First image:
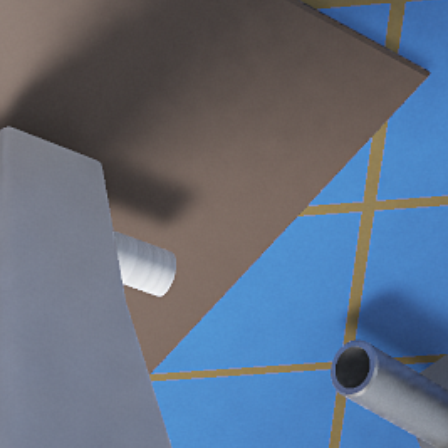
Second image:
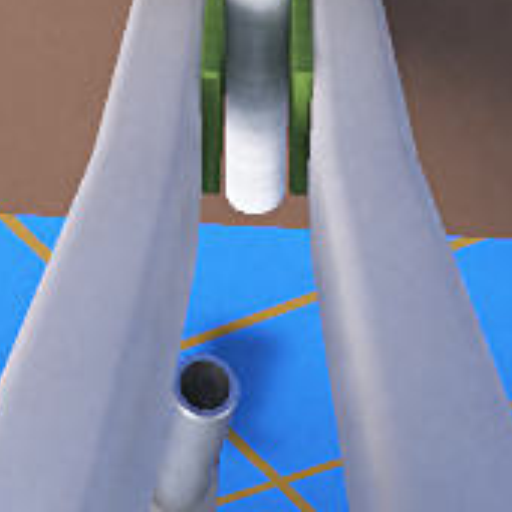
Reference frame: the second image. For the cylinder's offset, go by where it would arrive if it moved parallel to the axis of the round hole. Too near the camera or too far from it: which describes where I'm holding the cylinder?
Too near the camera.

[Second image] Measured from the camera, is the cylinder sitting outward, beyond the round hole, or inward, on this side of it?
Inward

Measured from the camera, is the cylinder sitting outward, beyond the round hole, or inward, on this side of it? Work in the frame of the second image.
Inward

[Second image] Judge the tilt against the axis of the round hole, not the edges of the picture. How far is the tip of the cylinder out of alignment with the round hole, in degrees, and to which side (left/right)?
10.6 degrees, right

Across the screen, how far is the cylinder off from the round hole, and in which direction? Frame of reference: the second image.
1 mm to the left

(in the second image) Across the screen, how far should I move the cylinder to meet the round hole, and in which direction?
1 mm to the right

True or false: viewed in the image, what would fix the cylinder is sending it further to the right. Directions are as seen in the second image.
True
